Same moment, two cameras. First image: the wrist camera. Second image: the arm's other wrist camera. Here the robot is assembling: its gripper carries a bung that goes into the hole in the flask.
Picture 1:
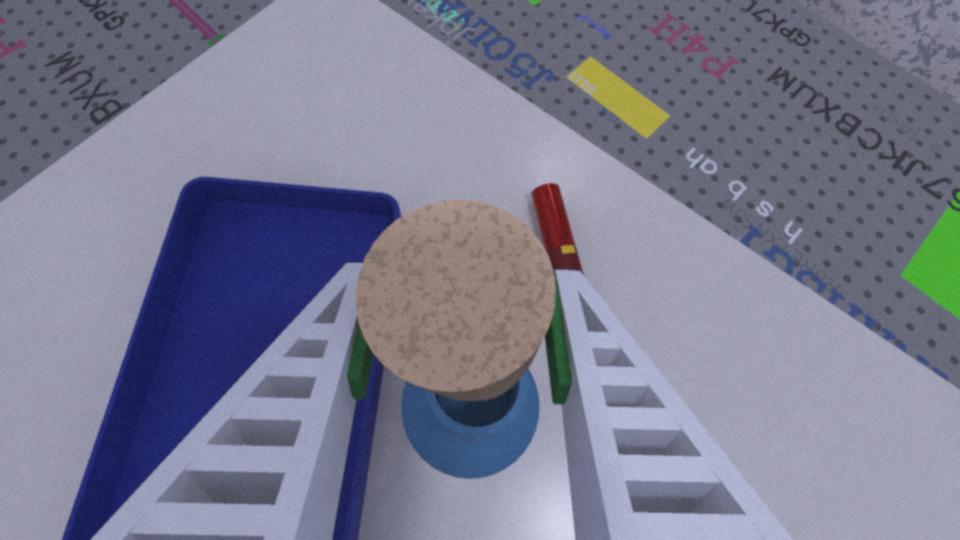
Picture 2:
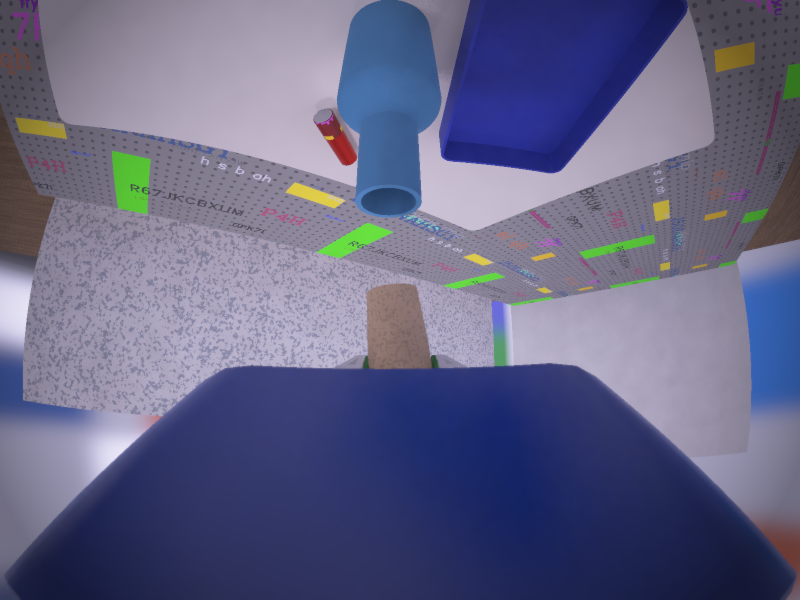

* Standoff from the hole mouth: 38.2 mm
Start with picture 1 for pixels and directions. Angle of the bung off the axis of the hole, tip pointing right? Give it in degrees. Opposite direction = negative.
6
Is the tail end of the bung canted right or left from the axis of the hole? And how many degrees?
Left, 6 deg
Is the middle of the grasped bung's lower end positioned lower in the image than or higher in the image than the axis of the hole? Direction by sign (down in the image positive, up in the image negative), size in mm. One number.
-1.1
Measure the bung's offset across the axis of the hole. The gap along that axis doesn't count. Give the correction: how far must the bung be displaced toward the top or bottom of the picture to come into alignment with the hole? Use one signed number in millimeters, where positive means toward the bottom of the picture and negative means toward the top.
+1.1 mm
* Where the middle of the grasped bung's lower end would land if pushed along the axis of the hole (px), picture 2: (391, 203)
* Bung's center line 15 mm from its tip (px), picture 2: (396, 329)
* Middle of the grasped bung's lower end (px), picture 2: (391, 291)
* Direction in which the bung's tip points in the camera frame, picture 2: [-0.11, -0.97, 0.21]
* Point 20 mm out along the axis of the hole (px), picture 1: (479, 370)
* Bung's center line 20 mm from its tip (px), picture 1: (468, 327)
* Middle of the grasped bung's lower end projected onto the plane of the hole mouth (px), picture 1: (472, 377)
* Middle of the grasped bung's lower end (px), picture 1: (477, 350)
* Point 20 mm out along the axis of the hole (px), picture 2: (388, 246)
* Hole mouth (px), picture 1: (476, 381)
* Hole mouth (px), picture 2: (388, 202)
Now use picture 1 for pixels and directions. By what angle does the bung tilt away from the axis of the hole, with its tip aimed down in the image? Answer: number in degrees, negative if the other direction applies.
-1
